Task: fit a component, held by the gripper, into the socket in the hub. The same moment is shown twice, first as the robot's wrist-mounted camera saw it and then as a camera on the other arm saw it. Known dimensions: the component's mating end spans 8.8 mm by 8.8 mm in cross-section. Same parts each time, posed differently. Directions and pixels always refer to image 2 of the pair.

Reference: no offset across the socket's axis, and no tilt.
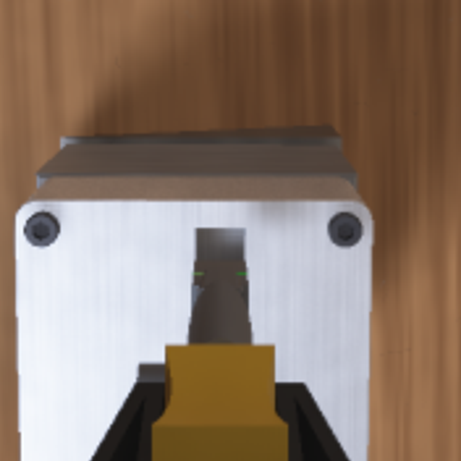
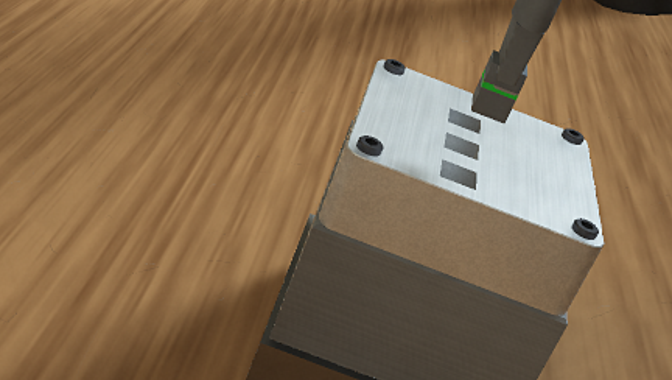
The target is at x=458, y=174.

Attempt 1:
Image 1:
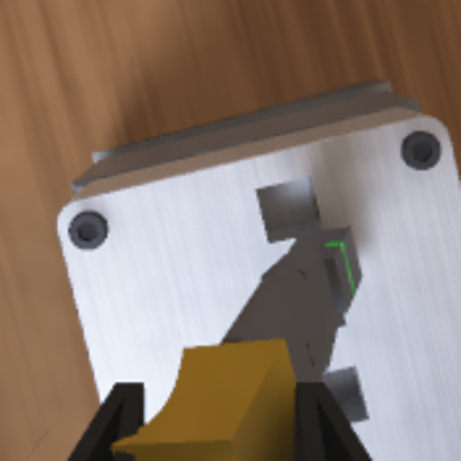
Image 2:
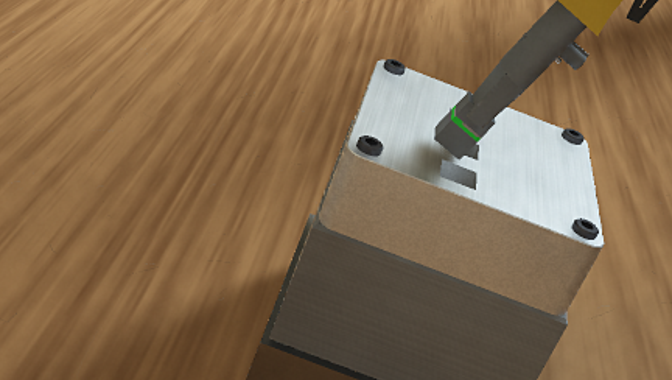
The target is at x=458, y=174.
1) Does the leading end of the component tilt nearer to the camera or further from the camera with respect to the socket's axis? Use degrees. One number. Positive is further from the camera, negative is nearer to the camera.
-8.7
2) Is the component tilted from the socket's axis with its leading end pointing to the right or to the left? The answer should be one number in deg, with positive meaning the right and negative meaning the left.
-19.0
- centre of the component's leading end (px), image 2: x=446, y=143

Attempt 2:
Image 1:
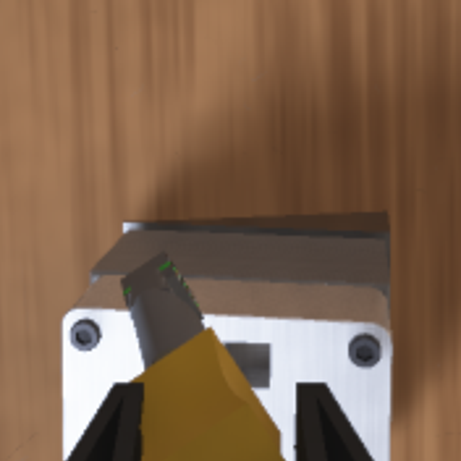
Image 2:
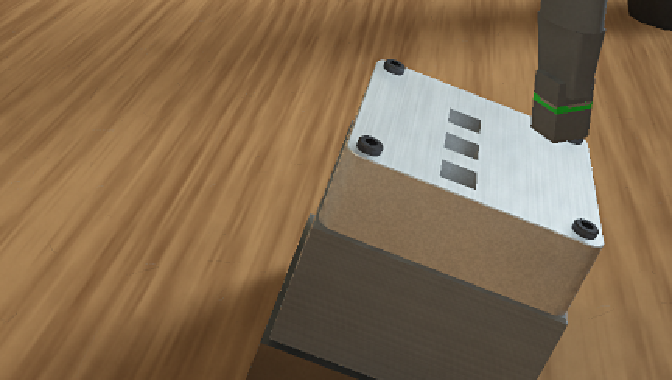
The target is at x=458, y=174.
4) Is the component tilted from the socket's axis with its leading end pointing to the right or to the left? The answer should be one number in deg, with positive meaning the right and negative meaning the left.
18.7
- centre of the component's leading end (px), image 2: x=559, y=132

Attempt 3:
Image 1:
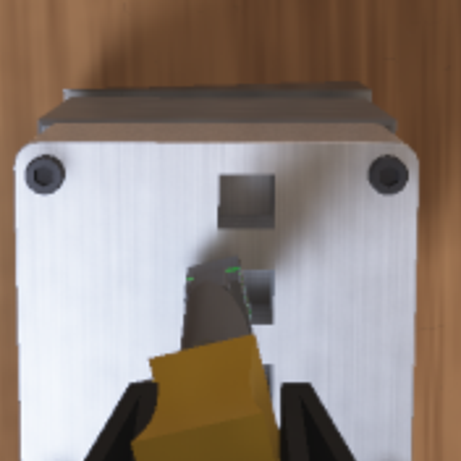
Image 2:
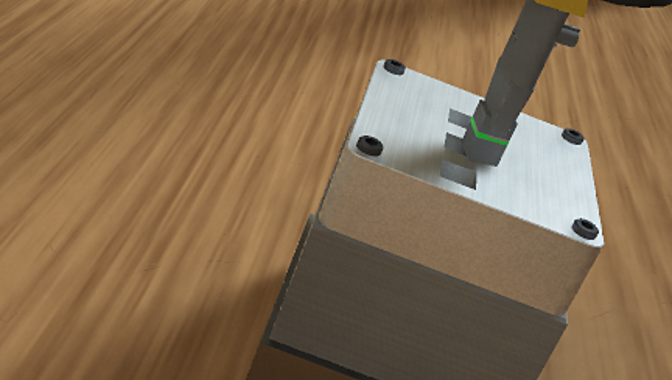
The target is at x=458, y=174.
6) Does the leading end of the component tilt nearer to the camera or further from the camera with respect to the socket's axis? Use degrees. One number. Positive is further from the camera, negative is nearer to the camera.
0.0
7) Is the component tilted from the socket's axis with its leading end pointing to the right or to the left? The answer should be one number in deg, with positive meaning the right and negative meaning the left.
0.0
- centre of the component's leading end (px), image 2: x=478, y=154
